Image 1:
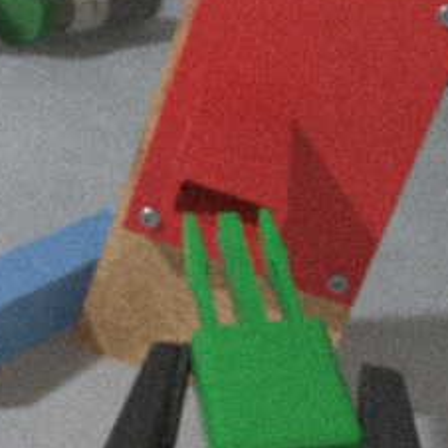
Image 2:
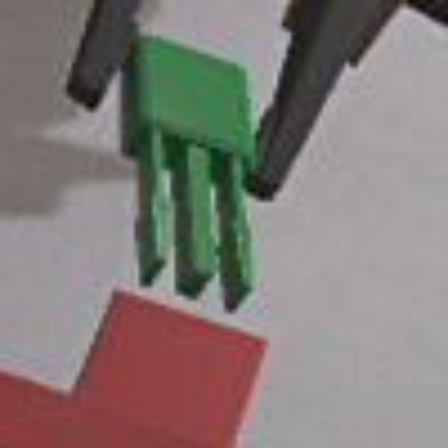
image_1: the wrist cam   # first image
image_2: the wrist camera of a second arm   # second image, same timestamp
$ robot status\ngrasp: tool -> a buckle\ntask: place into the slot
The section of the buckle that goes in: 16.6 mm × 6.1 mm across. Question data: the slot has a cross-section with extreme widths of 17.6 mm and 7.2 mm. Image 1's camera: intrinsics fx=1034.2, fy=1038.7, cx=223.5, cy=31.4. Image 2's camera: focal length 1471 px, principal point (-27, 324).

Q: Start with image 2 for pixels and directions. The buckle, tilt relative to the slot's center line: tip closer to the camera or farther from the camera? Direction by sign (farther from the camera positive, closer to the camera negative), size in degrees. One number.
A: -7.9
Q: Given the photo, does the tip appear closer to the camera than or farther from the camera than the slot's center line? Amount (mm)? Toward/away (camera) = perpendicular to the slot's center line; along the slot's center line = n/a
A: Closer, 1.4 mm
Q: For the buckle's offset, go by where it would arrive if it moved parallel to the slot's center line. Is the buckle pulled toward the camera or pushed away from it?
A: pulled
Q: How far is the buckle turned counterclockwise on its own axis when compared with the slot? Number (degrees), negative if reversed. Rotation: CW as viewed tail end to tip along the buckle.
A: 15.9
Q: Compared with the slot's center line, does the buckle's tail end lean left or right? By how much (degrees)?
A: Left, 17.1 deg
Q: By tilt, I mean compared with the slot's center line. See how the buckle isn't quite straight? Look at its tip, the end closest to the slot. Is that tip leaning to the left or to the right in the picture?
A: Right
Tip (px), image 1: (226, 225)
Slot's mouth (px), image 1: (222, 210)
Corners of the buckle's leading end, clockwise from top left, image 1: (184, 213), (269, 209), (266, 237), (182, 242)
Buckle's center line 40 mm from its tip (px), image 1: (273, 403)
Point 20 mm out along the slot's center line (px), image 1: (211, 264)
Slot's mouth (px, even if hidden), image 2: (184, 338)
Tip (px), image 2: (196, 286)
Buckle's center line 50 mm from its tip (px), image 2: (182, 69)
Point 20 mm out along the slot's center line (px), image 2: (222, 236)
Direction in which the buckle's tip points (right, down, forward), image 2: [-0.06, 0.73, -0.68]
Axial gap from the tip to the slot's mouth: 8.2 mm
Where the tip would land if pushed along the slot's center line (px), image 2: (179, 330)
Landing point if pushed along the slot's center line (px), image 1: (229, 205)
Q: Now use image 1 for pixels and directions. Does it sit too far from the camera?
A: No.
